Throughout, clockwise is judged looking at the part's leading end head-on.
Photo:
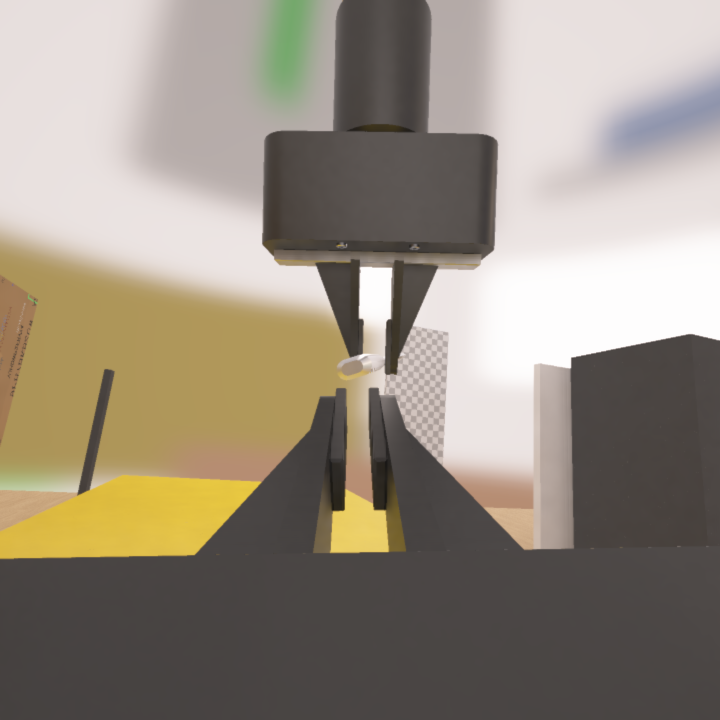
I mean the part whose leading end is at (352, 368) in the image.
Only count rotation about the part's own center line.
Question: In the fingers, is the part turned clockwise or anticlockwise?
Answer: Anticlockwise
